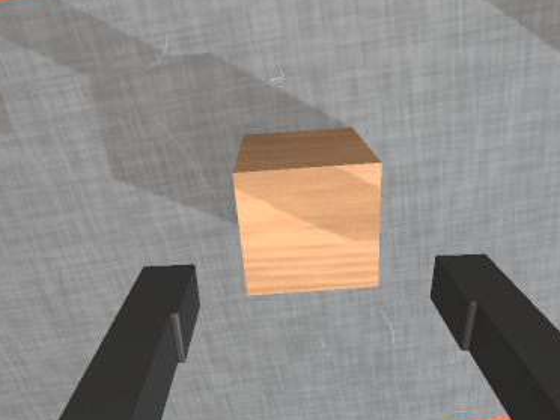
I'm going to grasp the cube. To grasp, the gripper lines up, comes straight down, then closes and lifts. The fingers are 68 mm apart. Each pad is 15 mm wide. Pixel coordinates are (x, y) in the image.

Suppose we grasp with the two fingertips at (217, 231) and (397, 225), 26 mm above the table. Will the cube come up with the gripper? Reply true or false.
true
